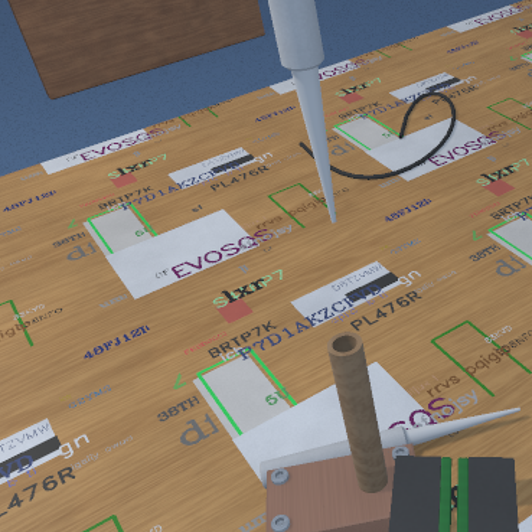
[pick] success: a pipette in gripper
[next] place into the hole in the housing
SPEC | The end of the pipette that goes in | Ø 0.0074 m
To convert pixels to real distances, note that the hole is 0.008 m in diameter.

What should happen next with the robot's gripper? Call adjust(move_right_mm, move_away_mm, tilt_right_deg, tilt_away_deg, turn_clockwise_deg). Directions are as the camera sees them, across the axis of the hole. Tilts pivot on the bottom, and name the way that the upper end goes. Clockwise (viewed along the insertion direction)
adjust(-4.2, -11.6, 0, 0, 0)
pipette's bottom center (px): [334, 221]
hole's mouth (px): [344, 343]
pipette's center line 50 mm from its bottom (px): [303, 64]
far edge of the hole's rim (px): [343, 335]
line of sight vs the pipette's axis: 57°
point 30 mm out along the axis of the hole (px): [329, 270]
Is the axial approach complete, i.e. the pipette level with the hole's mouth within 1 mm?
no
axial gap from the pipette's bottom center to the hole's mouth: 39 mm
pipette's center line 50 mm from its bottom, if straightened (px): [303, 64]
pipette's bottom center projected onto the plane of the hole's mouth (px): [352, 318]
